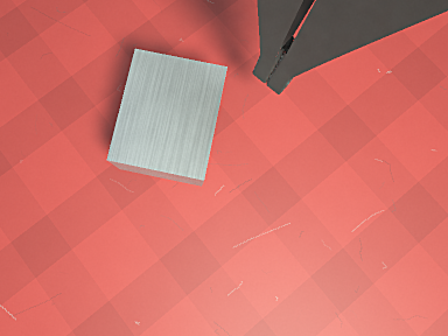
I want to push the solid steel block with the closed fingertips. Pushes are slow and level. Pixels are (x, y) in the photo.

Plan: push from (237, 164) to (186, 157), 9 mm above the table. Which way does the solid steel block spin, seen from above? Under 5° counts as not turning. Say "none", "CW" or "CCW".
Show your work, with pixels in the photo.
In the photo, it goes mostly left.
The center of mass is at (170, 121).
The push's line passes below the center of mass.
Pushing left, below the center of mass, turns it clockwise.
Answer: CW
